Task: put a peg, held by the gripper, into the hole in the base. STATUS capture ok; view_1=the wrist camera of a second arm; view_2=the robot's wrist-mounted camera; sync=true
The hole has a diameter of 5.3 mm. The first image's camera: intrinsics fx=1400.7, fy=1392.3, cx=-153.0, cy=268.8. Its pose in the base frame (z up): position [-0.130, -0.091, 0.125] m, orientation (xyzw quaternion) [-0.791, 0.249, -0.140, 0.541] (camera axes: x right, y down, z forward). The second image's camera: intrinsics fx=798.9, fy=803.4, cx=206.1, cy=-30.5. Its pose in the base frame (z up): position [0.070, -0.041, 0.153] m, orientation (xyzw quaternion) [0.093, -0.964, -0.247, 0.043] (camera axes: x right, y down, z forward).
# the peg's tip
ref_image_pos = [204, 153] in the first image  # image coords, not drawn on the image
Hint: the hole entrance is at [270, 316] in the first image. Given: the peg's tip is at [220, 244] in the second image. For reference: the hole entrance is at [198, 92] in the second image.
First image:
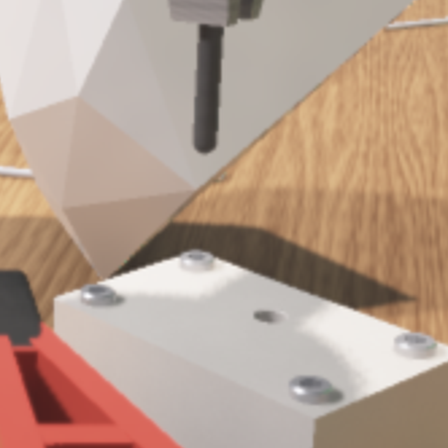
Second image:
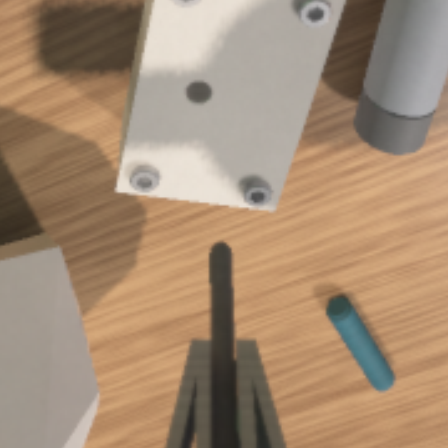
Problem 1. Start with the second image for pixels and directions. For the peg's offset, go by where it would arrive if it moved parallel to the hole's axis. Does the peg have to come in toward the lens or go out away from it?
in
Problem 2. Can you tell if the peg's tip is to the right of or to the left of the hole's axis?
Right
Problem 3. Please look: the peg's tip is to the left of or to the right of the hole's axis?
Right
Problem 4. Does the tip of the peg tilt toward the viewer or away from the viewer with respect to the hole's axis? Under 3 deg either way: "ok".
ok
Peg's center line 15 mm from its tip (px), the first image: [209, 66]
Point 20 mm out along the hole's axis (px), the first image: [278, 207]
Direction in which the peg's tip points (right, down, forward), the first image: [0.04, 0.94, 0.34]
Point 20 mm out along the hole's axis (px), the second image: [201, 161]
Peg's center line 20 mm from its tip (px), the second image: [222, 346]
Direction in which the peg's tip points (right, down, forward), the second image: [0.00, -0.50, 0.87]
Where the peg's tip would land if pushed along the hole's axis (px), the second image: [213, 140]
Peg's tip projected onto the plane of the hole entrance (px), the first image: [196, 303]
